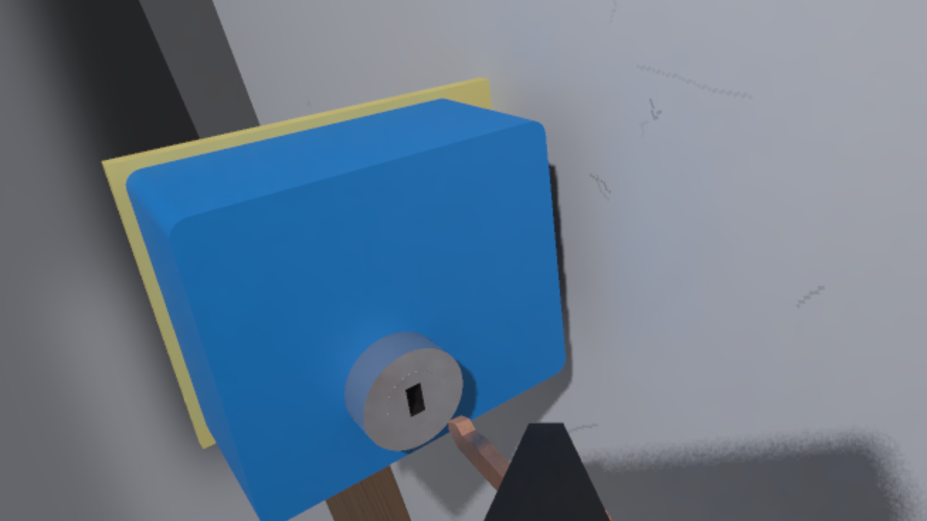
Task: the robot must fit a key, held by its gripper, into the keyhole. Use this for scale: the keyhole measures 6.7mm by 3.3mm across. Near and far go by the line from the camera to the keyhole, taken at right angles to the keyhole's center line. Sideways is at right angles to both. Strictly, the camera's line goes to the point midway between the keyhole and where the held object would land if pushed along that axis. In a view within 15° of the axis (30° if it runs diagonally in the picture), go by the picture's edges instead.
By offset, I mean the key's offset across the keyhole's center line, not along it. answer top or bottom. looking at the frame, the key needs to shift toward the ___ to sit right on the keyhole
bottom
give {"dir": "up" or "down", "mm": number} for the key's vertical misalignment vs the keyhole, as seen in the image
{"dir": "up", "mm": 1.8}
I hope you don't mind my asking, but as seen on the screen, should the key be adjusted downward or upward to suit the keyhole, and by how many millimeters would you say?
Downward, 1.8 mm
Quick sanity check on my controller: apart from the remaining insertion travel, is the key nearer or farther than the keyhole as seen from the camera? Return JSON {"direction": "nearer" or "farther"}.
{"direction": "farther"}
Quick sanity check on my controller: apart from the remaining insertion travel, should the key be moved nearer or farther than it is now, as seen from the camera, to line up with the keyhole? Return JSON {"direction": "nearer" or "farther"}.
{"direction": "nearer"}
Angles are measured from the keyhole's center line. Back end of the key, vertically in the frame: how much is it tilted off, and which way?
4°, down
